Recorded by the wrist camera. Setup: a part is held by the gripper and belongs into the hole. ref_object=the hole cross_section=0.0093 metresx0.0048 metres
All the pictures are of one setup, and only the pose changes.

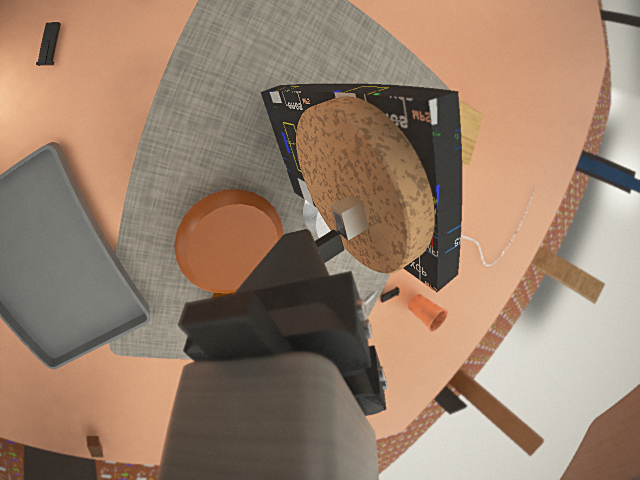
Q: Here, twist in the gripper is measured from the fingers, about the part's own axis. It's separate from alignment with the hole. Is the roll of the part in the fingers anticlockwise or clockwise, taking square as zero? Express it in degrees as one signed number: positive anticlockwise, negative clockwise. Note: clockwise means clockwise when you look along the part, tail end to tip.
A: 0
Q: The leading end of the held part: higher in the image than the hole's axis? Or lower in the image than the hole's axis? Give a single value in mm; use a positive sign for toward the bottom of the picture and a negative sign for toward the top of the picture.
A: +5.5
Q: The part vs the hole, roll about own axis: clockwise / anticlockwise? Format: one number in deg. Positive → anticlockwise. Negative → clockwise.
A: 0
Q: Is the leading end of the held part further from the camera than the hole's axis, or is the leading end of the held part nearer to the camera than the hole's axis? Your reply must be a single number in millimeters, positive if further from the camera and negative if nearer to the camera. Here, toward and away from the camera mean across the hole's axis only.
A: +7.8
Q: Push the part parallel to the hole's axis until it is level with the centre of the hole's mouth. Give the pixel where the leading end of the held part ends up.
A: (340, 239)

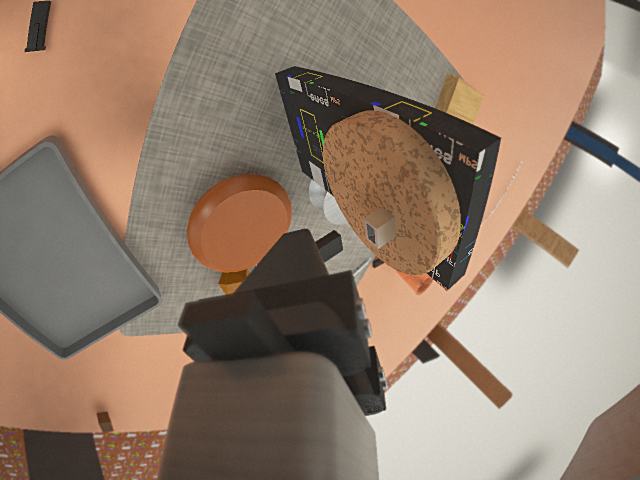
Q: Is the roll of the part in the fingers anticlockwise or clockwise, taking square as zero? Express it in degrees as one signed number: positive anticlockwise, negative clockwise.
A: -9
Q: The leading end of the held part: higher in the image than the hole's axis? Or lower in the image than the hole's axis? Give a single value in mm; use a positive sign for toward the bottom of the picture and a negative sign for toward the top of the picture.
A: -5.1
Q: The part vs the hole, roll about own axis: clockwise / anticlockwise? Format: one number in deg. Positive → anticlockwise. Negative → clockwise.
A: +2
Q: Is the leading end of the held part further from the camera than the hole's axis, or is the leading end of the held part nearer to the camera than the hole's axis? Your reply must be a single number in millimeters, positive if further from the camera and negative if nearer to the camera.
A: +2.4
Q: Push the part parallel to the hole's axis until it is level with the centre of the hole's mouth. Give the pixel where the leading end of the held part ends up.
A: (362, 224)

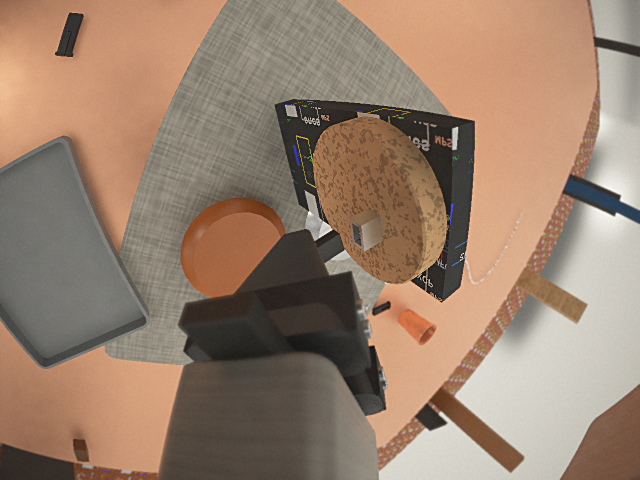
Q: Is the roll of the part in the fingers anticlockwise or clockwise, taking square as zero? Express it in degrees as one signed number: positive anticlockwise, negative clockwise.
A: 0
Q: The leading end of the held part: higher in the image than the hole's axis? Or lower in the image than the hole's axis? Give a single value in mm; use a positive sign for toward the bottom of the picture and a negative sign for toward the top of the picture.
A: -1.7
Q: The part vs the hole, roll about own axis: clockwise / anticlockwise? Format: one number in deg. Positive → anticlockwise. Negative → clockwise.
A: 0
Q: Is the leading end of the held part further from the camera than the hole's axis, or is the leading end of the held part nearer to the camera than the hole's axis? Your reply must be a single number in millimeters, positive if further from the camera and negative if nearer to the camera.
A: +2.3
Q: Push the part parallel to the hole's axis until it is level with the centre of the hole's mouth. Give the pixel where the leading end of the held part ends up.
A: (352, 232)

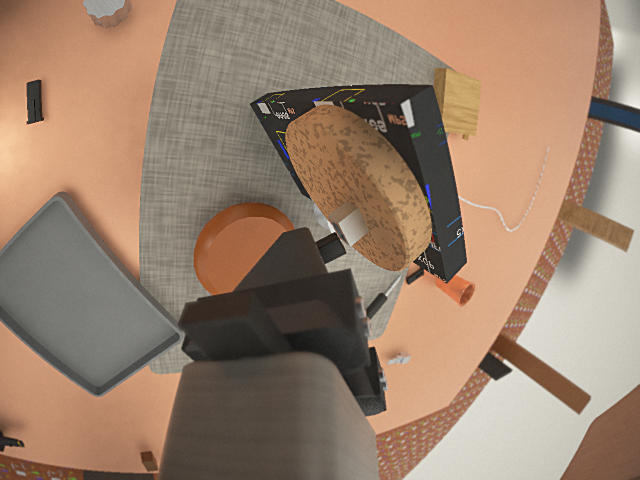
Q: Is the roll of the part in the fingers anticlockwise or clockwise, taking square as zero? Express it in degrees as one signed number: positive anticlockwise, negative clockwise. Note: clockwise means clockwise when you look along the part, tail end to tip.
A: -3
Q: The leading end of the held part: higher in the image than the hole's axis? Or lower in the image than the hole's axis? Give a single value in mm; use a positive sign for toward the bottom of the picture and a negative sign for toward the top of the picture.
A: +3.8
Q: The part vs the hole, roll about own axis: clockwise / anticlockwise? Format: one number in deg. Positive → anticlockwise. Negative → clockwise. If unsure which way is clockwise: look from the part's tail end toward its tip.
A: -2
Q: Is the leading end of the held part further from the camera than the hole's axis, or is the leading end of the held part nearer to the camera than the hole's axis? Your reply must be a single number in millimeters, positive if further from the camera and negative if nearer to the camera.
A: -0.1
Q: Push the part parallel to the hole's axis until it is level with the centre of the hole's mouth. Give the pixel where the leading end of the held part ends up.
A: (345, 239)

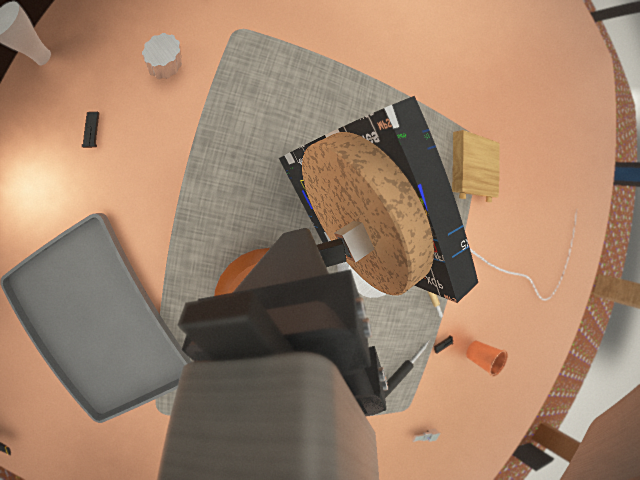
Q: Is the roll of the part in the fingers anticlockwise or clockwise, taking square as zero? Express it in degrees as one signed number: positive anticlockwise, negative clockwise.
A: +1
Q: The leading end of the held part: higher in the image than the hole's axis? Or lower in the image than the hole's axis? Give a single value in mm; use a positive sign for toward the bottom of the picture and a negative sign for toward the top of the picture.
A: +0.6
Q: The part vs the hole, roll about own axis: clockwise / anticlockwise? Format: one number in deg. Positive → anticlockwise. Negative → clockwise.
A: -21
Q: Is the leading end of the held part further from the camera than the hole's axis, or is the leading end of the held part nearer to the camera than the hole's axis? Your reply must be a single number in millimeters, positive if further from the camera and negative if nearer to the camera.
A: -1.5
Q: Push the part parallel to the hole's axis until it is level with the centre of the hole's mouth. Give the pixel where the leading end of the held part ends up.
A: (346, 248)

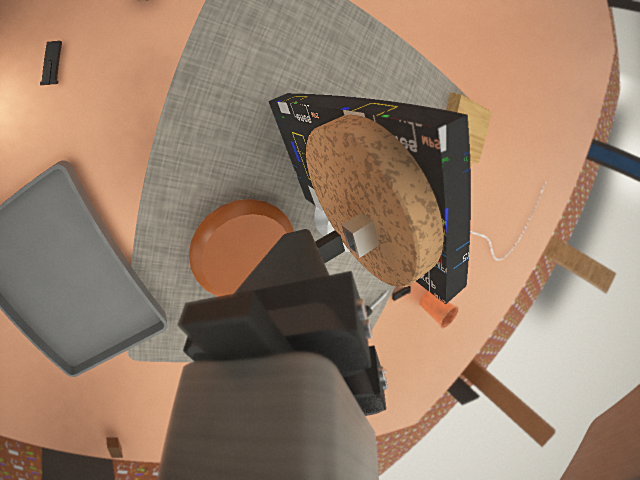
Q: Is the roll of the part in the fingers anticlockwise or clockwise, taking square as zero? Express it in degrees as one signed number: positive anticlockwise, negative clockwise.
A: -2
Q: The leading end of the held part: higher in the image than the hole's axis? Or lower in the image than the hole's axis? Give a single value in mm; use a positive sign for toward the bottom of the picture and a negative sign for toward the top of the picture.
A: -2.5
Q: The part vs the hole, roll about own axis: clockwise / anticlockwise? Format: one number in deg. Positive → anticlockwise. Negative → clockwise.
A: -2
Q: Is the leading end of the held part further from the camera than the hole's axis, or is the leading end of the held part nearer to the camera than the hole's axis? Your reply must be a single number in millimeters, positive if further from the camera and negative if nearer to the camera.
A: +4.1
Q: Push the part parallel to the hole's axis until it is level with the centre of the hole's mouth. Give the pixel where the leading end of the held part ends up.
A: (344, 237)

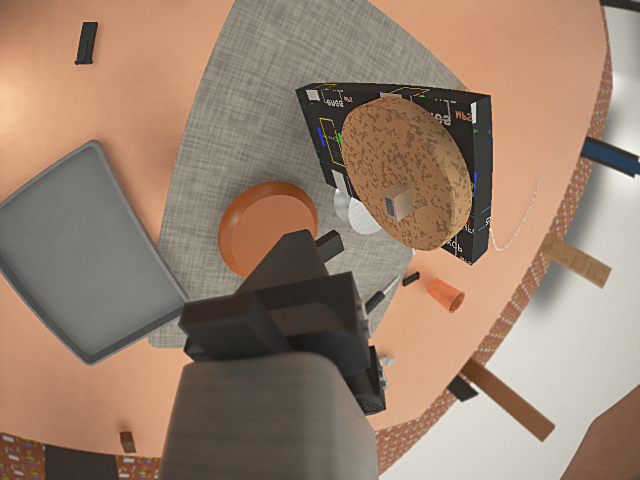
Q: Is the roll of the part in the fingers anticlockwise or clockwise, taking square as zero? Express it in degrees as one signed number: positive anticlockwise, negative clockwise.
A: 0
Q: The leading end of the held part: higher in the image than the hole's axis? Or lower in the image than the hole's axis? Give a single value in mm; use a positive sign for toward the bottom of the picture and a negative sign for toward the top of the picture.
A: 0.0
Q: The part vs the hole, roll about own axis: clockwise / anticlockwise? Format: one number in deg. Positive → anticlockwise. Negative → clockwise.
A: 0
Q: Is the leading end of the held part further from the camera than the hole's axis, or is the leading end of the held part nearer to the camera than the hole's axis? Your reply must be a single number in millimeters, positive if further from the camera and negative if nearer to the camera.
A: 0.0
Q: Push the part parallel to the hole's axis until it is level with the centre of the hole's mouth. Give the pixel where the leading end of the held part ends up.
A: (389, 206)

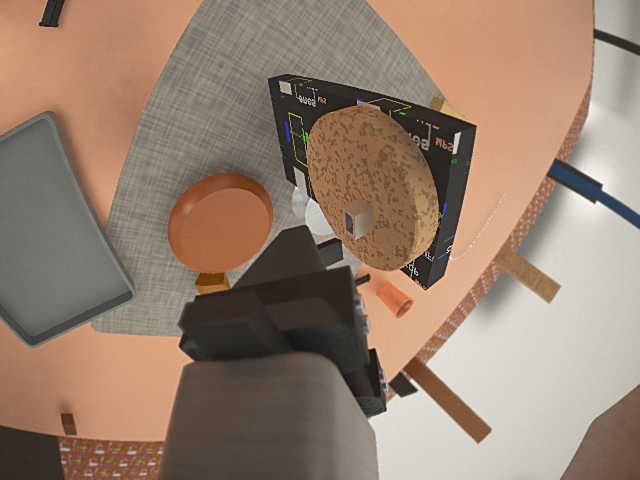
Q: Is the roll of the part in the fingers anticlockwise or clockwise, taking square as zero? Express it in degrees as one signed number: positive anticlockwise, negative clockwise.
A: +6
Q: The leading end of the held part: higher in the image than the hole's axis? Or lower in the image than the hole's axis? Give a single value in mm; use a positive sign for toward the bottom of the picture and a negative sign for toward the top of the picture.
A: +6.9
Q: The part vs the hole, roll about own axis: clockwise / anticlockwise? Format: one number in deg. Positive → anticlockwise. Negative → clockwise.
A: +16
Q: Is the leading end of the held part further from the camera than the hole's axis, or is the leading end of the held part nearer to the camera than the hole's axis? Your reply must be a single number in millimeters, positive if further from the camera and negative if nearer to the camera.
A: +4.7
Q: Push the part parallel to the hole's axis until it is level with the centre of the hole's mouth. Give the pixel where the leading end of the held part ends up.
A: (352, 240)
